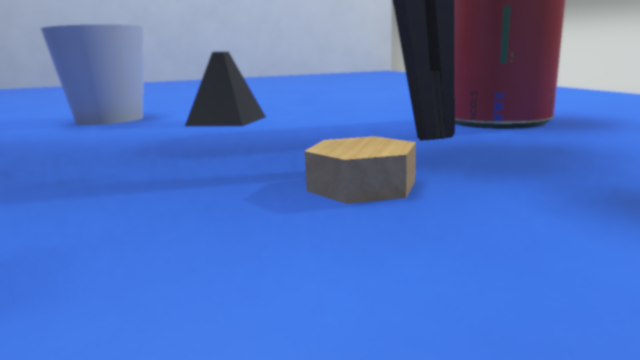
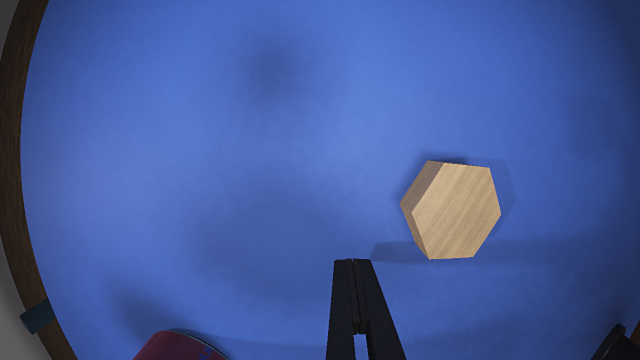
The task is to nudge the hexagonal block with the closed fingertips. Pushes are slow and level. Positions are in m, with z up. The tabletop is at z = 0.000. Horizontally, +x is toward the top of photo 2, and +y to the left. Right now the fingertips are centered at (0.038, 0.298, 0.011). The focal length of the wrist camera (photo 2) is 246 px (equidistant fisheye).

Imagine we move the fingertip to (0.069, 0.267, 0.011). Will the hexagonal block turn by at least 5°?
Yes

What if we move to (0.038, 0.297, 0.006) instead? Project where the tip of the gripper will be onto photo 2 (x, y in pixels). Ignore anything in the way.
(350, 260)
